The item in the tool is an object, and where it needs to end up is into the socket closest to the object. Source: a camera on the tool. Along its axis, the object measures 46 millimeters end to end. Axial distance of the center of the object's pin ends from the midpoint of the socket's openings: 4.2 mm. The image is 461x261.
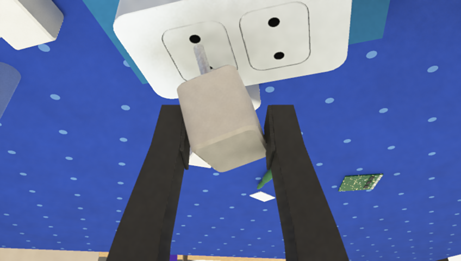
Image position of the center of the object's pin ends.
[205, 59]

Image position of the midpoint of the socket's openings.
[201, 55]

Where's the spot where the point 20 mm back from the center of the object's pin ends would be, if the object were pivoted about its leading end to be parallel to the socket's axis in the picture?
[205, 95]

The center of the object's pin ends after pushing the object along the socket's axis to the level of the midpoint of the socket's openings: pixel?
[205, 52]

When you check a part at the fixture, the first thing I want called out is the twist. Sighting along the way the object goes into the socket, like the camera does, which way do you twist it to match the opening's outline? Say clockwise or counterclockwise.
clockwise

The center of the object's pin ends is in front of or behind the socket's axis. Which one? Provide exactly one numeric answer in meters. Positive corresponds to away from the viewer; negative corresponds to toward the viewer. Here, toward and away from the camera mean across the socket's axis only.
-0.0015

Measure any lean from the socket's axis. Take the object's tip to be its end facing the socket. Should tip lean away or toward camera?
away

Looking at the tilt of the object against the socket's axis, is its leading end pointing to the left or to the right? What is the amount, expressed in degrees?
15 degrees left

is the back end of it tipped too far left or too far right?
right

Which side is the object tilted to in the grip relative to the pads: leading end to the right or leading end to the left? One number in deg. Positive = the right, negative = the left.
-16

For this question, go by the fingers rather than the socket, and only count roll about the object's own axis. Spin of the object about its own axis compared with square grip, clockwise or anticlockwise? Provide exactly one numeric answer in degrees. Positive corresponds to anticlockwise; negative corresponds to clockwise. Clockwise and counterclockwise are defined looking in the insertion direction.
16

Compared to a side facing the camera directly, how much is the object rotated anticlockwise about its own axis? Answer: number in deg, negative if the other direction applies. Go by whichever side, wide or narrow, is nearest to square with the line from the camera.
9
